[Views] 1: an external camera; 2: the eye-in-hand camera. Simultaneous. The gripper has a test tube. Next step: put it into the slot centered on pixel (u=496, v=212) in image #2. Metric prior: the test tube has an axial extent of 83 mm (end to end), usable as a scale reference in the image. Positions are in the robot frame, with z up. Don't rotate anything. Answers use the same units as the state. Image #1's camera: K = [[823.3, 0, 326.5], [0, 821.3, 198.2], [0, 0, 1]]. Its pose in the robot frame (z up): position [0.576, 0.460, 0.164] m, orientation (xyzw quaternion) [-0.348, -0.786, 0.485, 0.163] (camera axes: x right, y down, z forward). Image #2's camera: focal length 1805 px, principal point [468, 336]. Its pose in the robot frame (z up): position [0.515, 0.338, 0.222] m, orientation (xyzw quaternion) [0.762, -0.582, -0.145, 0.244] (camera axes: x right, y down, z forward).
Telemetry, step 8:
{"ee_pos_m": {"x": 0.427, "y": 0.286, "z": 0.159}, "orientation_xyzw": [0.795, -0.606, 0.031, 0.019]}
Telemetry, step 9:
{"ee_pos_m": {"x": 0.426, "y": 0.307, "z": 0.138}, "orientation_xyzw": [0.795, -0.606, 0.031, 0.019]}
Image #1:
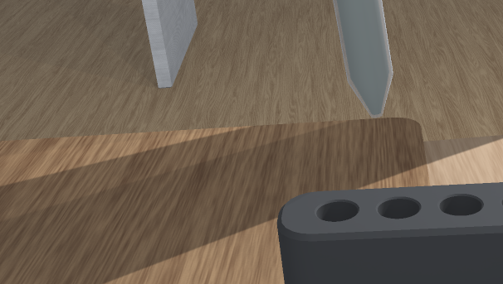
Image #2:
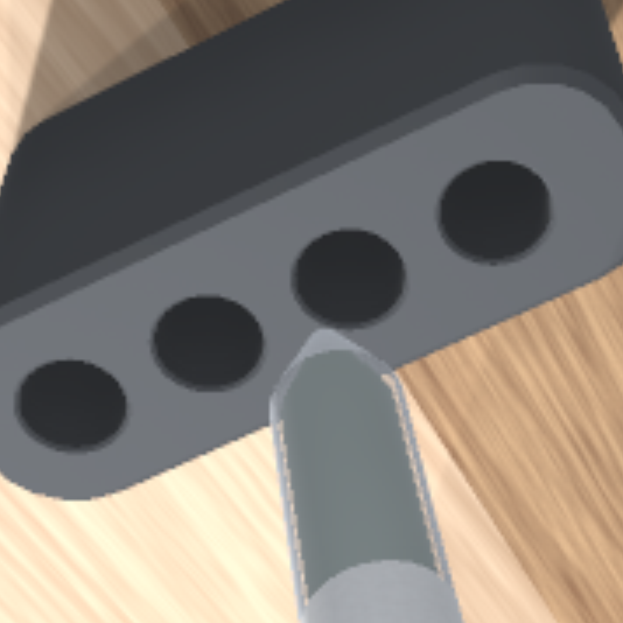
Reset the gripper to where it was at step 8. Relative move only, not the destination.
{"x": 0.001, "y": -0.021, "z": 0.021}
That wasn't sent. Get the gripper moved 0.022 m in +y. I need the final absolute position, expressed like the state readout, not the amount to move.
{"x": 0.426, "y": 0.329, "z": 0.138}
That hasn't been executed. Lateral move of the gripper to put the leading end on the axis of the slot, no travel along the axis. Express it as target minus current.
{"x": -0.001, "y": -0.021, "z": 0.000}
